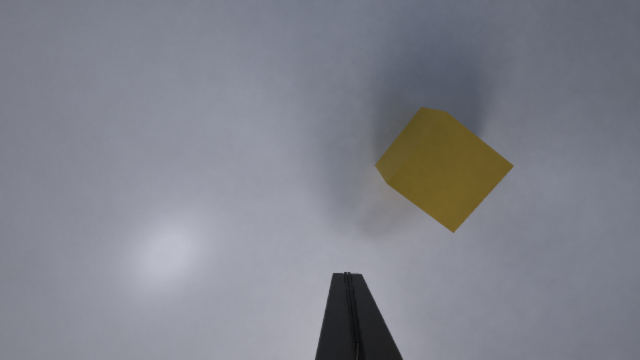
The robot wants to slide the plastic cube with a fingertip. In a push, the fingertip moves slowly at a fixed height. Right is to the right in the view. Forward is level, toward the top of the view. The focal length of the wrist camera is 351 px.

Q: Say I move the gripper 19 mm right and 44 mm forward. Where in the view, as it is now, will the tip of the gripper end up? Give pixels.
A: (407, 159)

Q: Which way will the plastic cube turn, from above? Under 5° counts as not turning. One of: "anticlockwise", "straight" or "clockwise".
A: clockwise

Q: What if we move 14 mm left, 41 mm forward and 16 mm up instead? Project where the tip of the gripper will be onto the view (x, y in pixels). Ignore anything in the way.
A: (305, 183)

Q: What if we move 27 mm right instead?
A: (420, 280)

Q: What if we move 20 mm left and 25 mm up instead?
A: (284, 324)
